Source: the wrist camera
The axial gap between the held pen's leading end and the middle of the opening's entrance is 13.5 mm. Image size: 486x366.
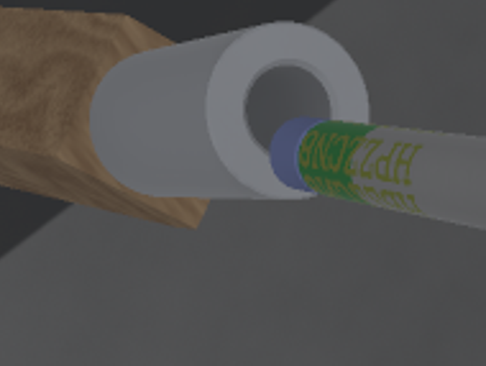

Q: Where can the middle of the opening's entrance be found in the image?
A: (291, 111)
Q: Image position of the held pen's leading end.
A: (299, 152)
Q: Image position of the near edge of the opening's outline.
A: (248, 113)
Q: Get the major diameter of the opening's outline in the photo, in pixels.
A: 93
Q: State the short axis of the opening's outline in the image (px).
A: 84
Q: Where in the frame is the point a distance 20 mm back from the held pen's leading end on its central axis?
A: (374, 165)
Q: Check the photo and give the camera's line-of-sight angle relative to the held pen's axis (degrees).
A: 26
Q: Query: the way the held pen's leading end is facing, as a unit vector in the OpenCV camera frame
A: [-0.57, -0.13, 0.81]
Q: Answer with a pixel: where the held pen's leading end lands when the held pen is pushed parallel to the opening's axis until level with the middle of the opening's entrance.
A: (258, 154)
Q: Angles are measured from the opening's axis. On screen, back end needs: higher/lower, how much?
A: Higher, 5°
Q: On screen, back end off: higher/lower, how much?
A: Lower, 5°
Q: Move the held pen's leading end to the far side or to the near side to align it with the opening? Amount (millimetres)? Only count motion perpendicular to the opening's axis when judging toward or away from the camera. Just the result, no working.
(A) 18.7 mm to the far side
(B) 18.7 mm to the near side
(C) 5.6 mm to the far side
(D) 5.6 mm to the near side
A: C
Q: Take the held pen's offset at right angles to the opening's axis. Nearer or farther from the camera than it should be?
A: nearer
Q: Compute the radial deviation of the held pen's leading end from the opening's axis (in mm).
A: 7.9
